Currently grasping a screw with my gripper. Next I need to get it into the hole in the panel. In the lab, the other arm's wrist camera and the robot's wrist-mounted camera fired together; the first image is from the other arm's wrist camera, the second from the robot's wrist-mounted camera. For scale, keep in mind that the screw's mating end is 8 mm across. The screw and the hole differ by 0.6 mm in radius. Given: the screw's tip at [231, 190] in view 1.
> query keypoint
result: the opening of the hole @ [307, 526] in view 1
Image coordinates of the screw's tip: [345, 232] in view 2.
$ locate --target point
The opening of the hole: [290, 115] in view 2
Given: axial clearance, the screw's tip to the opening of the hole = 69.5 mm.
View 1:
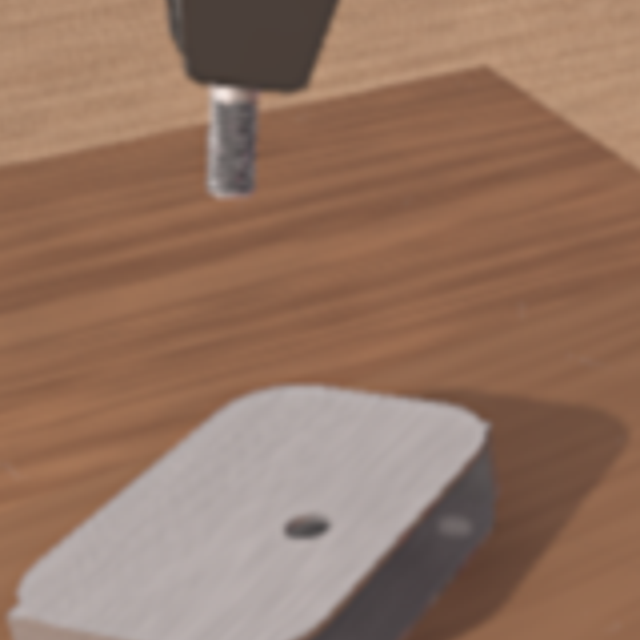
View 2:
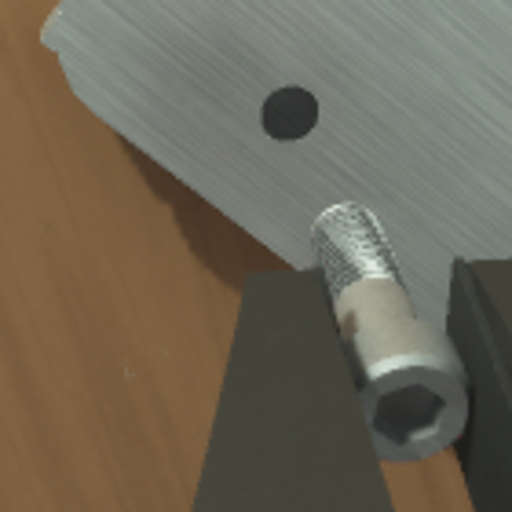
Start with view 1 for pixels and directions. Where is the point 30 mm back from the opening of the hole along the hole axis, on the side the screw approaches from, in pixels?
[281, 387]
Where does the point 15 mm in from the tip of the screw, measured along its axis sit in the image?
[234, 103]
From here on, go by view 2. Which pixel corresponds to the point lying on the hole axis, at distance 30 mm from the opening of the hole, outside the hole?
[317, 162]
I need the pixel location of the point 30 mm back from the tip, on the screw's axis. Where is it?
[399, 386]
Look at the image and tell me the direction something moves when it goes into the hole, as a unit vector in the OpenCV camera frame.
[0.04, -0.35, 0.94]
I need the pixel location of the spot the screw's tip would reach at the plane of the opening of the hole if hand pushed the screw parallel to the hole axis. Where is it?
[273, 101]
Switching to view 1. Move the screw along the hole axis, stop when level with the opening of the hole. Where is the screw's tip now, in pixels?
[298, 536]
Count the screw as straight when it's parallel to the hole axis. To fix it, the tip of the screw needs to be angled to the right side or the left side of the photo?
It needs to be angled to the right side.
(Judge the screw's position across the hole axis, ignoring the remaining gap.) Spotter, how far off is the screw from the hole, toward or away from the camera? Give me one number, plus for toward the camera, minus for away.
+2.7 mm
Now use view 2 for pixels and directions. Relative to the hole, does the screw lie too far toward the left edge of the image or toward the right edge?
It lies too far toward the left edge.
